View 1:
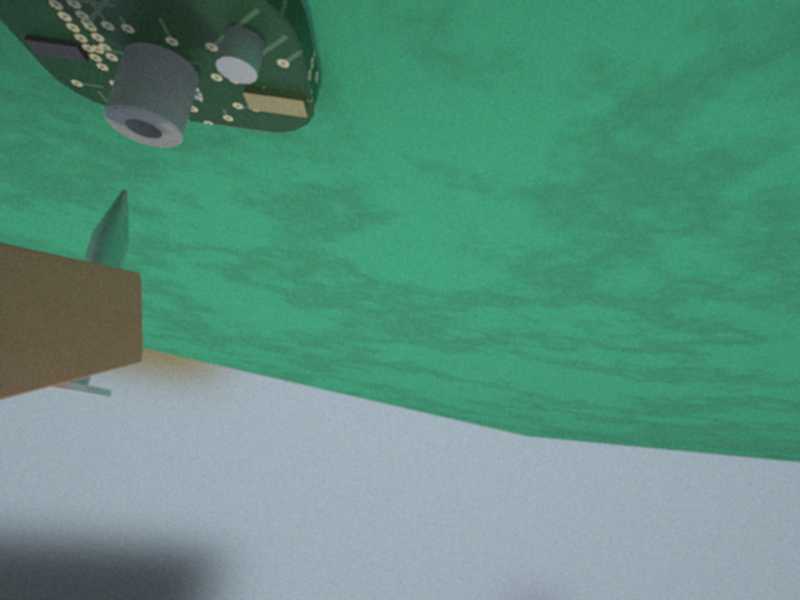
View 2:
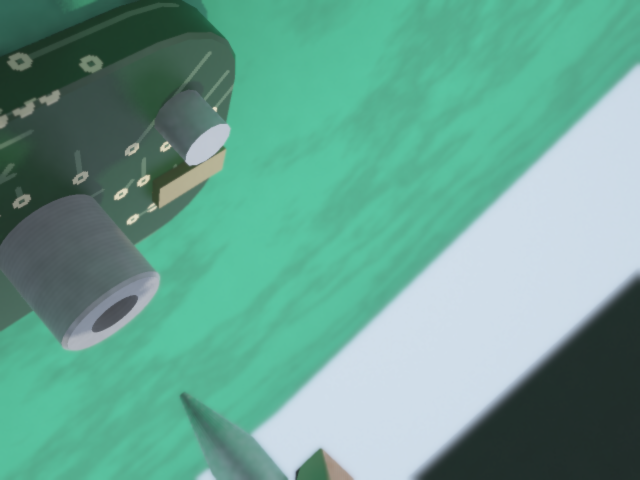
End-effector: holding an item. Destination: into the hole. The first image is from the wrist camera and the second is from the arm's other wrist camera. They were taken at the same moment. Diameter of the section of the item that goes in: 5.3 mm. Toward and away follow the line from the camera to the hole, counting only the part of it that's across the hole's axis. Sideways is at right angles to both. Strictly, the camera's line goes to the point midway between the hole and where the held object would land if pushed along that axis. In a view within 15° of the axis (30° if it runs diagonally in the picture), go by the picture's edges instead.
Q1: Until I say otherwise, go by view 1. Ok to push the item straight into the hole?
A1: Yes. It's lined up and straight, so guide it straight in.
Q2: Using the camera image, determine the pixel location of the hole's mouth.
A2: [143, 129]
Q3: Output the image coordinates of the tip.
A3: [125, 190]
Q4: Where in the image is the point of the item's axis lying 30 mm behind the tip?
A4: [68, 380]
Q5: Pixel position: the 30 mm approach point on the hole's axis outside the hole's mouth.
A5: [90, 306]
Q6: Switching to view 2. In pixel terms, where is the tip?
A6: [181, 393]
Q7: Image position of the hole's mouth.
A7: [115, 313]
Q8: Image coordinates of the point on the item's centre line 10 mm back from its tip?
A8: [246, 471]
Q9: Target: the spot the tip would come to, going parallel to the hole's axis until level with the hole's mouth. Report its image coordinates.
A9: [115, 313]
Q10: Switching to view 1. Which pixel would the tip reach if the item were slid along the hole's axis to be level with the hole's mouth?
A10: [143, 129]
